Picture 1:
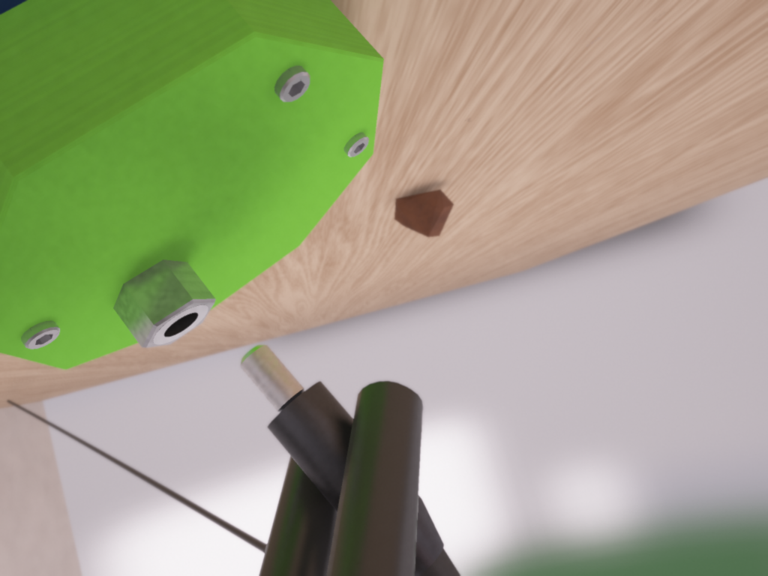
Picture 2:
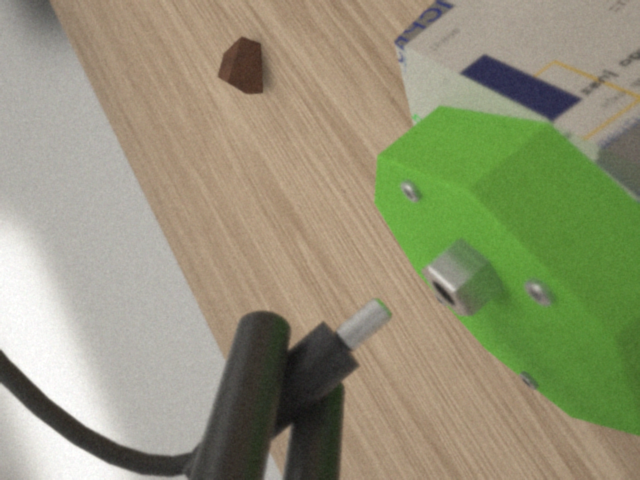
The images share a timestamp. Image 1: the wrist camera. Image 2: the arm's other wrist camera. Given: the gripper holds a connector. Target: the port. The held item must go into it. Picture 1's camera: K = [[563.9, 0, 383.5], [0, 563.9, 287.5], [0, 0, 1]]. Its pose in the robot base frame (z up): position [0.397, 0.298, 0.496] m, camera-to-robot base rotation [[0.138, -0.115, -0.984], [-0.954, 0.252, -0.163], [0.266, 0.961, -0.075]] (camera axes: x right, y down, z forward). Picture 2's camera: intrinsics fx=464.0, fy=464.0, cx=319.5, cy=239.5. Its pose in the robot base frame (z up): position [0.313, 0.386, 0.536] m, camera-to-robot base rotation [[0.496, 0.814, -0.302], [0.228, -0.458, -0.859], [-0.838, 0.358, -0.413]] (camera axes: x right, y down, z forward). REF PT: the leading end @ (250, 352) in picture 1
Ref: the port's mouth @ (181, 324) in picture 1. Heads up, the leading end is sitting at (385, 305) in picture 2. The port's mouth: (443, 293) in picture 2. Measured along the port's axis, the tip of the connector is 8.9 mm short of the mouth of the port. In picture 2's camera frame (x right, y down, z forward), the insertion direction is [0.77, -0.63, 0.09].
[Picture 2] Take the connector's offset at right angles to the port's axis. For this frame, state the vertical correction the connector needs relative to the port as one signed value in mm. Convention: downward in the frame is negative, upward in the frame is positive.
-5.1 mm

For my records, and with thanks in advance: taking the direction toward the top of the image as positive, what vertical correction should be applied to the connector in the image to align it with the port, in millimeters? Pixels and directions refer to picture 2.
-5.1 mm

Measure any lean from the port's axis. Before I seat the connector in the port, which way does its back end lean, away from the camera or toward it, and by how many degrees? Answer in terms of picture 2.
Away from the camera, by 2.6 degrees.

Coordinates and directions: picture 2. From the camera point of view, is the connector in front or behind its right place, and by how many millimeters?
Behind, 5.7 mm
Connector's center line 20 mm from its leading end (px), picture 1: (331, 447)
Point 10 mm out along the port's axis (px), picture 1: (219, 375)
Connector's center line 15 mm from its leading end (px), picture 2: (325, 356)
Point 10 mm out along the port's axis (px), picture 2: (401, 329)
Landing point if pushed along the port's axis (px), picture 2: (420, 276)
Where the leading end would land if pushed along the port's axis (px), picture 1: (218, 310)

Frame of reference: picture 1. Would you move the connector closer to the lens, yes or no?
Yes

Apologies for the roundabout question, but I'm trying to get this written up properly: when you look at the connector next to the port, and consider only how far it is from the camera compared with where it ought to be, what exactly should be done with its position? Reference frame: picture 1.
Move it closer to the camera
